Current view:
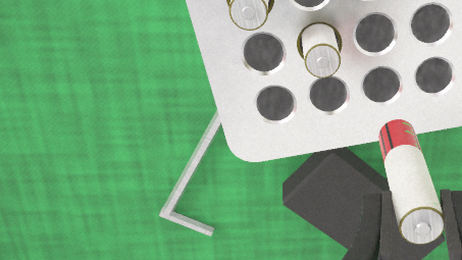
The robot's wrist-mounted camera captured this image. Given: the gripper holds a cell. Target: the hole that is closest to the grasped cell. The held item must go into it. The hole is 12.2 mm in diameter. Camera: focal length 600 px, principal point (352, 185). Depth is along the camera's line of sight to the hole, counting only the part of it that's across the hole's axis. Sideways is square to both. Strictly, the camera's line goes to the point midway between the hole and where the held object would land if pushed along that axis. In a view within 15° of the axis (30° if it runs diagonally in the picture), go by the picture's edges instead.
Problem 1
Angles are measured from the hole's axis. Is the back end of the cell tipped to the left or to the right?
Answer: left
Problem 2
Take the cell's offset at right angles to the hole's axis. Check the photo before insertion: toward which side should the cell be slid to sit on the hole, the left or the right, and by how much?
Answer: The right, 1 mm
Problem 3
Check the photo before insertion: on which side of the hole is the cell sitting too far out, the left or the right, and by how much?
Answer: The left, 1 mm
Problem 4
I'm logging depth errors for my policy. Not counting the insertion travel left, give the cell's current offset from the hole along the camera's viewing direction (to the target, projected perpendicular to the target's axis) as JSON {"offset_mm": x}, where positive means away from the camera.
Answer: {"offset_mm": 2}
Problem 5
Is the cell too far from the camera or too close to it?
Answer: Too far from the camera, by 2 mm.
